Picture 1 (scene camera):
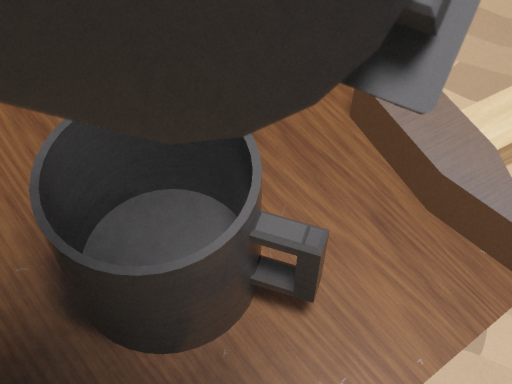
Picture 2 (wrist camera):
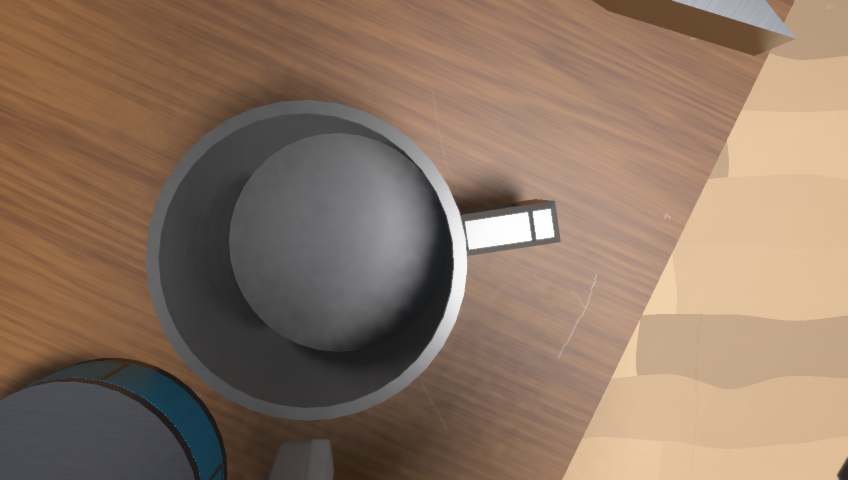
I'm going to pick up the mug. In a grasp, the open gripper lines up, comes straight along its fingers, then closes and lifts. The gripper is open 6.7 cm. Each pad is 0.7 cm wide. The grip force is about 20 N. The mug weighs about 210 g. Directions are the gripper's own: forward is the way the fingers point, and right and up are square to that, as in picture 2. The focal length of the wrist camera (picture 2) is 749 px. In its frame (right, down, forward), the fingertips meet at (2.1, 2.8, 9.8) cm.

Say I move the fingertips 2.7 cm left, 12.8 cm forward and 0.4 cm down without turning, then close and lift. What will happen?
The fingers miss it, and close on air.

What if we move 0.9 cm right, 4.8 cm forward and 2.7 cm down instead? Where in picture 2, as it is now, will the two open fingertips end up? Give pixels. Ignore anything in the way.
(413, 335) and (743, 337)

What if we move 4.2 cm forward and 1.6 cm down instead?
(362, 312) and (718, 314)
